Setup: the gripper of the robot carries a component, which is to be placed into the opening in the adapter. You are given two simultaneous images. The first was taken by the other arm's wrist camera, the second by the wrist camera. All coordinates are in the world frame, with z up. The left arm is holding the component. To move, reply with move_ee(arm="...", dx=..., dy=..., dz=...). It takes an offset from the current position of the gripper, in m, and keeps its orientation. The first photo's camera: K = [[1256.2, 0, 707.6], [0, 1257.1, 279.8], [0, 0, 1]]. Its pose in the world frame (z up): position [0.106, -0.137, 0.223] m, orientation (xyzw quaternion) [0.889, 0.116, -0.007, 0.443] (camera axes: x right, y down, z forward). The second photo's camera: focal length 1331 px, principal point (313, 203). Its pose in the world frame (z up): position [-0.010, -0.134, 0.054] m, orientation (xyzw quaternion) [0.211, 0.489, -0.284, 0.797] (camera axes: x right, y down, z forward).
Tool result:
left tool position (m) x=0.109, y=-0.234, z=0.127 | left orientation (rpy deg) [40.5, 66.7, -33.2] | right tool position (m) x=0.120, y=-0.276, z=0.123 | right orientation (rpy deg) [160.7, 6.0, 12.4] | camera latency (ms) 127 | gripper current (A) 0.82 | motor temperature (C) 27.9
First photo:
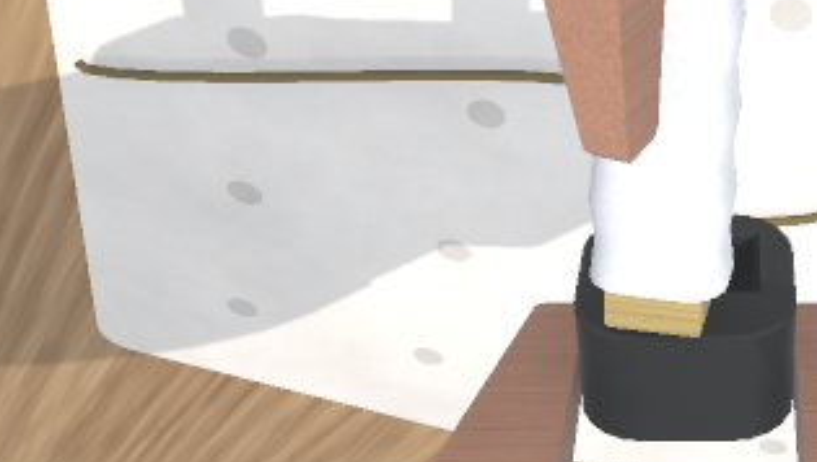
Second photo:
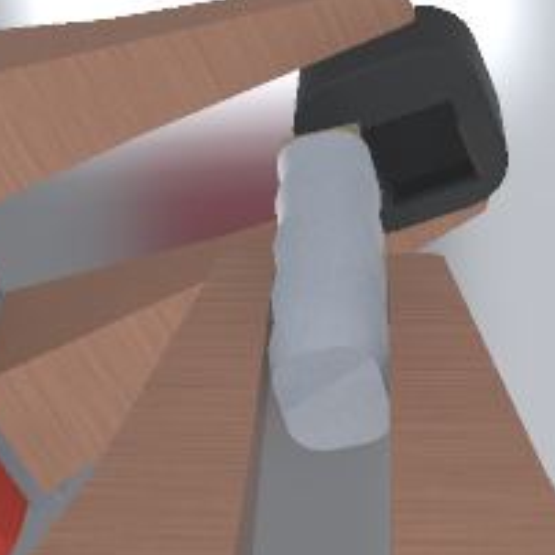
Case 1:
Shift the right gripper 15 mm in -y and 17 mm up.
move_ee(arm="right", dx=0.000, dy=-0.015, dz=0.017)
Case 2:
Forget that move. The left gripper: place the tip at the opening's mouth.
move_ee(arm="left", dx=0.005, dy=-0.005, dz=-0.012)
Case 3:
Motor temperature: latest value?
27.9 C
